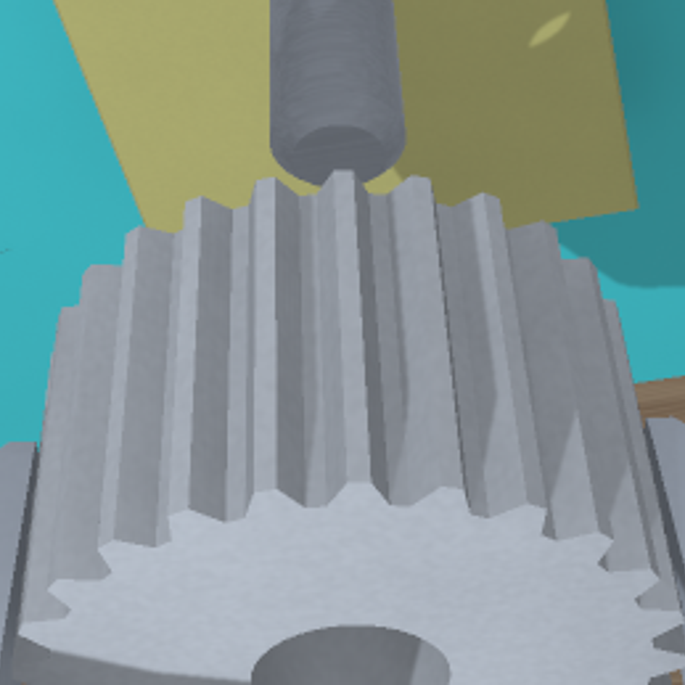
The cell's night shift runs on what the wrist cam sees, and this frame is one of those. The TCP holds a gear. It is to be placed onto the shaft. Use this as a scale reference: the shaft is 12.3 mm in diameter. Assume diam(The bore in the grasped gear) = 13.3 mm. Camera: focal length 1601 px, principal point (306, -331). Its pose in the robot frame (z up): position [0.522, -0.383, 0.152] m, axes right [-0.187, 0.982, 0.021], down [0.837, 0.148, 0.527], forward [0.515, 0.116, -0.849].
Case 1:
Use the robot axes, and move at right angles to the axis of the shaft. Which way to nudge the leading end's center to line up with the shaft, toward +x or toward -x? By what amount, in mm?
-x, 1.4 mm
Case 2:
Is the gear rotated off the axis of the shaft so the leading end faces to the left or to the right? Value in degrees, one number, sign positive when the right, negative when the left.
0
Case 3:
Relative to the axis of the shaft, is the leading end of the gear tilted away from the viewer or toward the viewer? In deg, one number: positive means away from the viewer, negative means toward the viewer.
0
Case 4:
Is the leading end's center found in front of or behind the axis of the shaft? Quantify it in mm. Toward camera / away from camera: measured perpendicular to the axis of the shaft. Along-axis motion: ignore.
behind, 1.2 mm
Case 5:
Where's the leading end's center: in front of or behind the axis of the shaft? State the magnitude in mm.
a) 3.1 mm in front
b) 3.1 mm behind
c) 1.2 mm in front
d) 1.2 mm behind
d
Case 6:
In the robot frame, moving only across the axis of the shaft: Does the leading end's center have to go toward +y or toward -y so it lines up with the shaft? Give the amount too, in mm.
+y, 0.6 mm
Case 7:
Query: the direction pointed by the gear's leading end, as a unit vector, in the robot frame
[0.00, 0.00, -1.00]
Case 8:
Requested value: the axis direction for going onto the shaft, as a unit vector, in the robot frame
[0.00, 0.00, -1.00]
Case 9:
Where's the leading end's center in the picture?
(337, 365)
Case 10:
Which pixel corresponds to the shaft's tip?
(338, 157)
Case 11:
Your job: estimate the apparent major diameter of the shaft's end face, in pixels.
93 px
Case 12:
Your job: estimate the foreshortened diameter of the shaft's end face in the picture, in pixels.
64 px
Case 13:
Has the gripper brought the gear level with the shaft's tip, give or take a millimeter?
no
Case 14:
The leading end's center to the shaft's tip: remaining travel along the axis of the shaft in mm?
19.7 mm
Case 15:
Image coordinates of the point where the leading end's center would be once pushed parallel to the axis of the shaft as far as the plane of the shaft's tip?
(329, 167)
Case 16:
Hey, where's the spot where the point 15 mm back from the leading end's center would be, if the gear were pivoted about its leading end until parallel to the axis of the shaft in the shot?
(345, 555)
